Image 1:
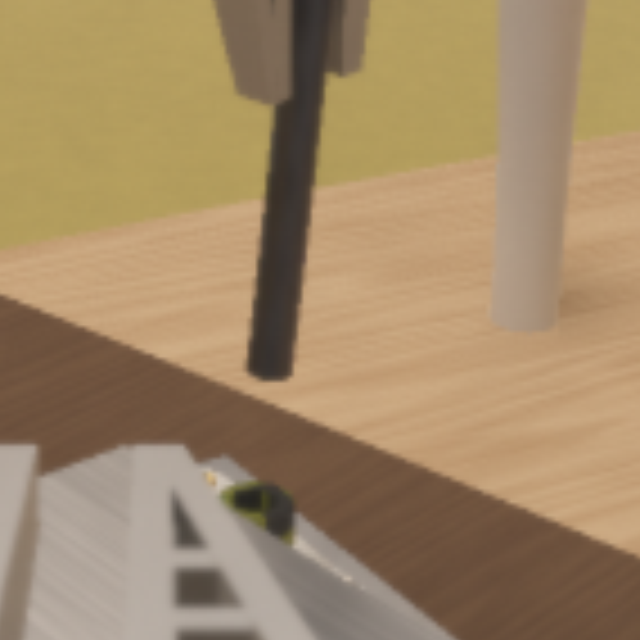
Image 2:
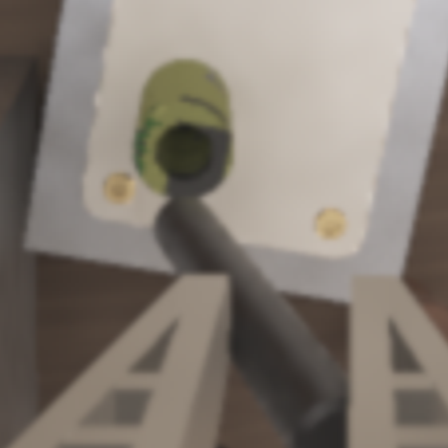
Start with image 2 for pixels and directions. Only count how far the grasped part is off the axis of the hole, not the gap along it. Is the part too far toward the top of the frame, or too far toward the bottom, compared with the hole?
Too far toward the bottom
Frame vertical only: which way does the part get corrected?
Toward the top
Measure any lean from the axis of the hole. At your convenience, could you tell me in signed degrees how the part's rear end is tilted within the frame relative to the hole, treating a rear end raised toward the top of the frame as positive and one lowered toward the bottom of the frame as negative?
+2°
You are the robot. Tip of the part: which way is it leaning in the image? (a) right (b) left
b
